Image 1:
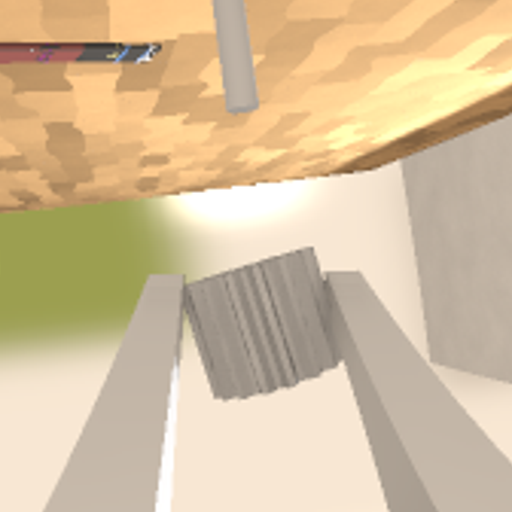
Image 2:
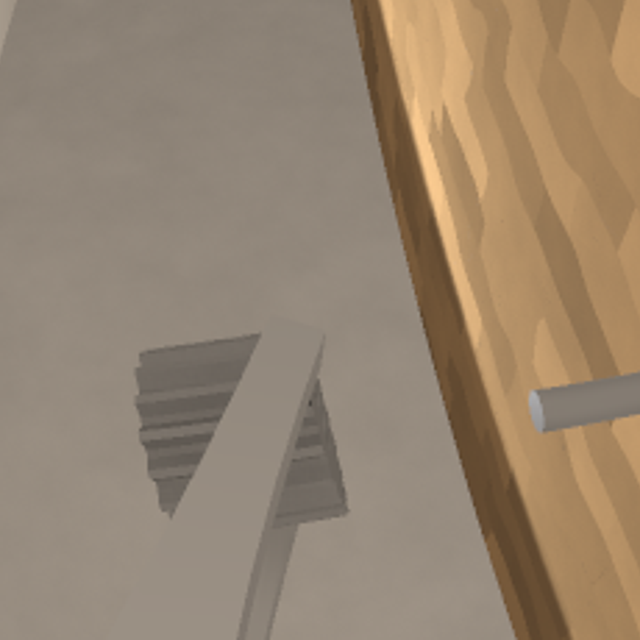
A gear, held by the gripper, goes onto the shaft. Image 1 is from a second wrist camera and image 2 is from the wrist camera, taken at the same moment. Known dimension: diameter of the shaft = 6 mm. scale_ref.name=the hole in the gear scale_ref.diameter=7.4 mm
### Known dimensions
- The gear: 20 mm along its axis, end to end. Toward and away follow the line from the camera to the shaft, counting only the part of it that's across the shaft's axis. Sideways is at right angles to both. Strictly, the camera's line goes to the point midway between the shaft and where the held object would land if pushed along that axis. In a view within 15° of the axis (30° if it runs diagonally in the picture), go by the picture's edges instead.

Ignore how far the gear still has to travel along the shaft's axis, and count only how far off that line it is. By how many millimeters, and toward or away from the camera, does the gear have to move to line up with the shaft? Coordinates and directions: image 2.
2.5 mm away from the camera.
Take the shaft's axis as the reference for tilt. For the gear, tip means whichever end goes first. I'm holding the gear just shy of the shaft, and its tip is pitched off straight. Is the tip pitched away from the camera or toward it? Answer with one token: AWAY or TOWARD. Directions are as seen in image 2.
TOWARD
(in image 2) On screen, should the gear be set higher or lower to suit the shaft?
lower
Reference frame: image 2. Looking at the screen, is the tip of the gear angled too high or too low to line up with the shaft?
Too high
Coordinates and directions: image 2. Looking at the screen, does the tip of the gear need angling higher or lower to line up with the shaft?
Lower
